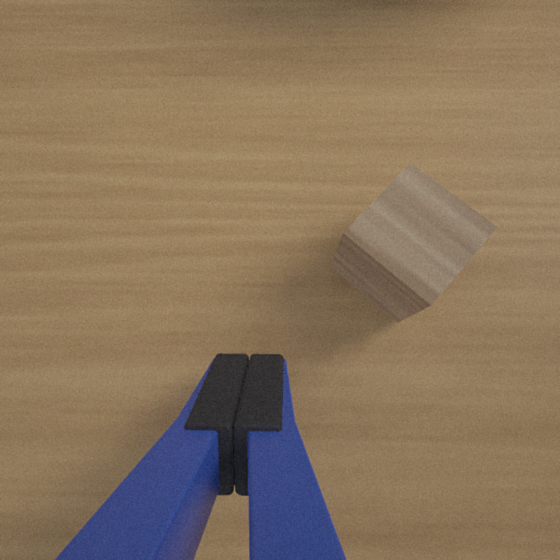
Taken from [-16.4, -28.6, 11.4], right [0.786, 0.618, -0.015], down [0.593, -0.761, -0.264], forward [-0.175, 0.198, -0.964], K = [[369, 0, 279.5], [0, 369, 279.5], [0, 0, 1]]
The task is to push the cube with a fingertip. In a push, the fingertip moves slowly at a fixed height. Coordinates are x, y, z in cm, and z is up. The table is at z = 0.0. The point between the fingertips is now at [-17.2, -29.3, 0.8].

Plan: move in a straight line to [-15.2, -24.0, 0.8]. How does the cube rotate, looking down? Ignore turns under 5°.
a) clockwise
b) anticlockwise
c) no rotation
b
